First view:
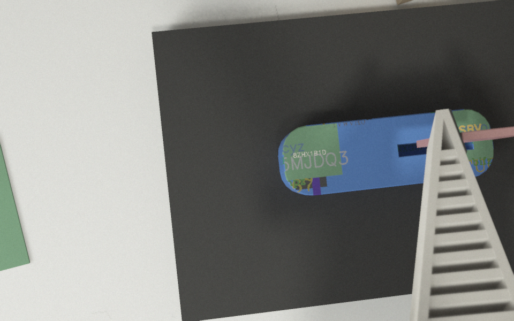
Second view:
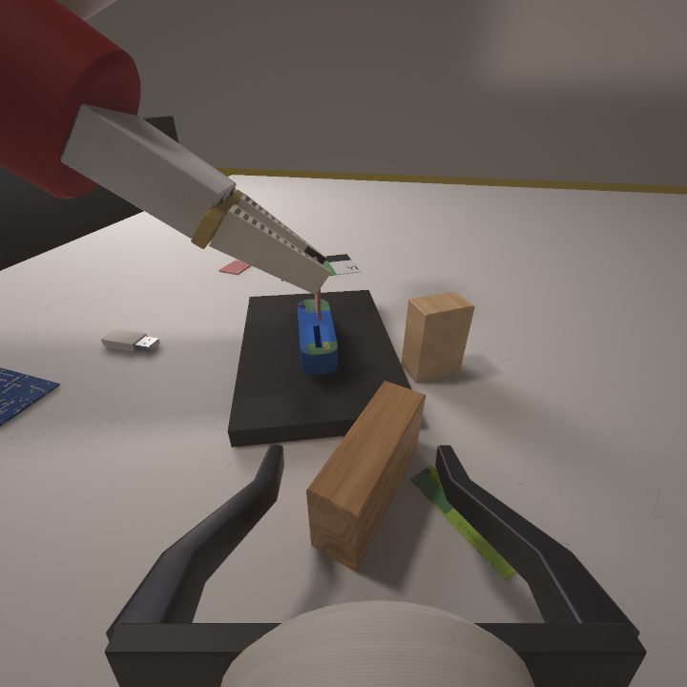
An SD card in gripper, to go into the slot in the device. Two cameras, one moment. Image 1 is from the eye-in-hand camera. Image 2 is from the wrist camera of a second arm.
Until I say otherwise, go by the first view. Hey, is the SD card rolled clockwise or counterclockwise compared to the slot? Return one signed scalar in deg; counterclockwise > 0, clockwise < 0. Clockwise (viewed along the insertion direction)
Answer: 0
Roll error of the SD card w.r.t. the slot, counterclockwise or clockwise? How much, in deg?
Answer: 0°
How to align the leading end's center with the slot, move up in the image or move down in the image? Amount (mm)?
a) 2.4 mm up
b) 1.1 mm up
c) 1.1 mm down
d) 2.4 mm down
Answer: c
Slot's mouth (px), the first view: [435, 146]
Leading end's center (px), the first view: [454, 140]
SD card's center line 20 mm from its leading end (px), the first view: [485, 135]
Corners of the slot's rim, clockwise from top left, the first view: [397, 144], [471, 136], [473, 148], [399, 156]
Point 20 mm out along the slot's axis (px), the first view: [461, 142]
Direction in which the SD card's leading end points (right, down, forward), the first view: [-0.06, 0.03, 1.00]
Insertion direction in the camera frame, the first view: [-0.06, 0.03, 1.00]
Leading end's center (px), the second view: [318, 311]
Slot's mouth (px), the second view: [317, 336]
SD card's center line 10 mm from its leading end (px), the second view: [317, 297]
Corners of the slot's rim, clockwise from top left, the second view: [313, 326], [319, 325], [322, 347], [315, 347]
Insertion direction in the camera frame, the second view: [0.00, 0.82, 0.57]
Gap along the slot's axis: 17.7 mm
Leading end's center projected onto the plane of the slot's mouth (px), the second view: [319, 335]
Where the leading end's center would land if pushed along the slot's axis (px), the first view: [432, 143]
